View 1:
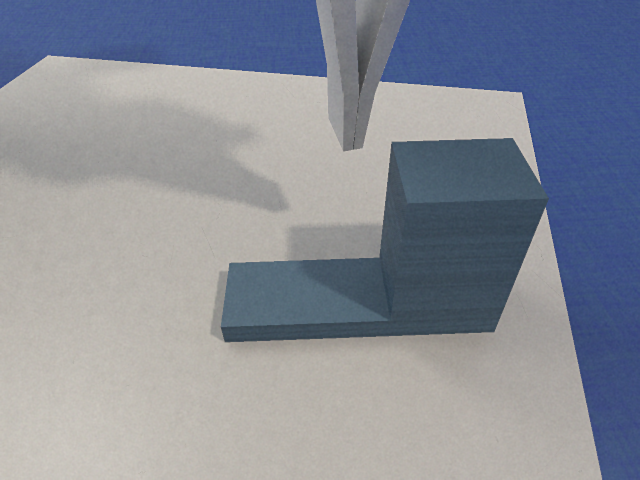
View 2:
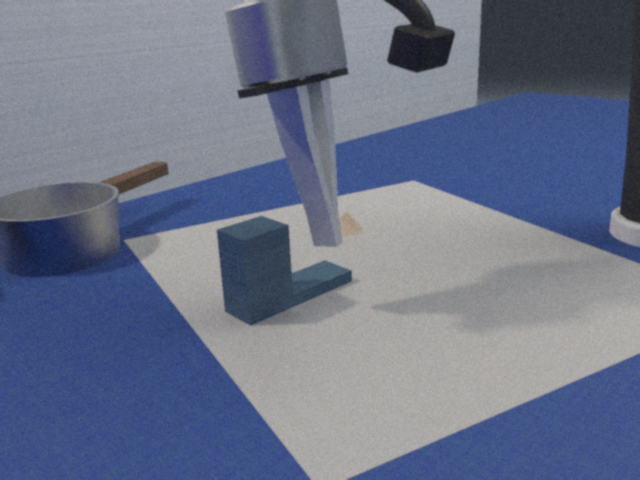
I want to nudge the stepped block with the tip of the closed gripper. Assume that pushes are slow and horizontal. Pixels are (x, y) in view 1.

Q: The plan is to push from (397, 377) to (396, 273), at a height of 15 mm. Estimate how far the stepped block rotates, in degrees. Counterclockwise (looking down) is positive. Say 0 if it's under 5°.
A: -34

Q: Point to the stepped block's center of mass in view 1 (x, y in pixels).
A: (417, 254)
